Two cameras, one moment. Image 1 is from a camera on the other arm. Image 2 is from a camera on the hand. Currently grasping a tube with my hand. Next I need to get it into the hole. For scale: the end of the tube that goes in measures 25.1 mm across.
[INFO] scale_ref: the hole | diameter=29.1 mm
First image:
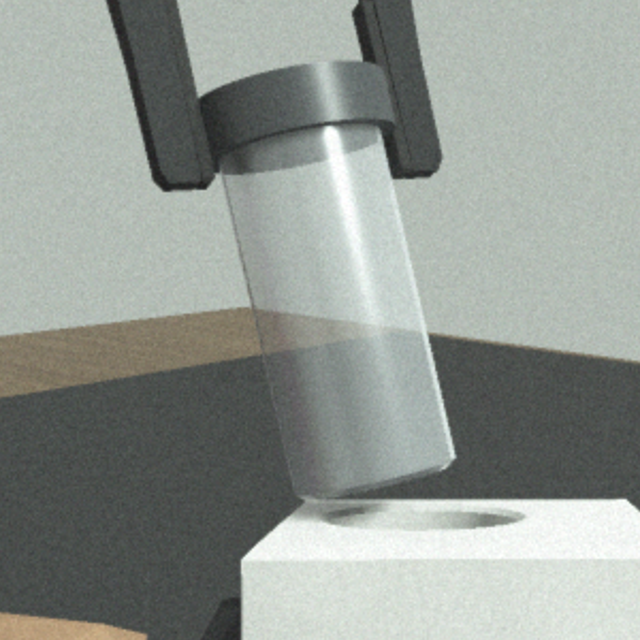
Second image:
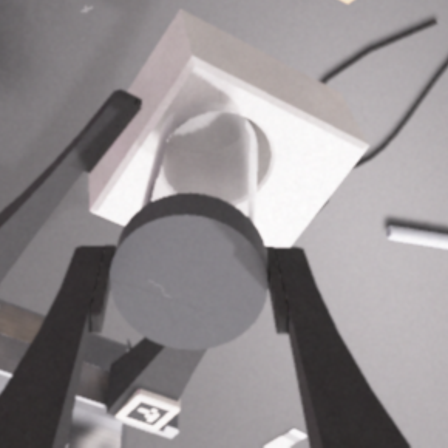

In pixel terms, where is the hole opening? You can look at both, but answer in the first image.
[422, 516]

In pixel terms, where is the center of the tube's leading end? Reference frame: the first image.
[377, 482]

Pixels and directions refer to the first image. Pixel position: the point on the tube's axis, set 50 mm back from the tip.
[303, 162]

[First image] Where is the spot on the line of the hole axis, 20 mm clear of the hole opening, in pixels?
[422, 382]

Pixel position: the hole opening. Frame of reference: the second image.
[217, 161]

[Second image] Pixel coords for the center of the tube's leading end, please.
[207, 145]

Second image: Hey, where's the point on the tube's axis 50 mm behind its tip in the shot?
[192, 253]

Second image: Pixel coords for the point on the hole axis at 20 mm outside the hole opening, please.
[229, 206]

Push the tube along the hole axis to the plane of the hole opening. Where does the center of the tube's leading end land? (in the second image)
[205, 135]

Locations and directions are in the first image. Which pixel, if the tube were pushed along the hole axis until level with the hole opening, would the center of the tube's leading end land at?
[377, 512]

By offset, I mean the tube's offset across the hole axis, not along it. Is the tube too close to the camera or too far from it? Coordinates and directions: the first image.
Too far

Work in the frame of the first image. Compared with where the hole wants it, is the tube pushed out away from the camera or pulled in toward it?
Pushed out

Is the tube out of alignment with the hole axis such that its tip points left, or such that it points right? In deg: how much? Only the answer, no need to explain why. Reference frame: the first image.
right, 12.7 degrees

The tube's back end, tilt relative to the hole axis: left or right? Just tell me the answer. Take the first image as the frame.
left

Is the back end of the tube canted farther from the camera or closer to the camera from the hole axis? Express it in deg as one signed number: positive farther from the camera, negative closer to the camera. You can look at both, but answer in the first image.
0.7
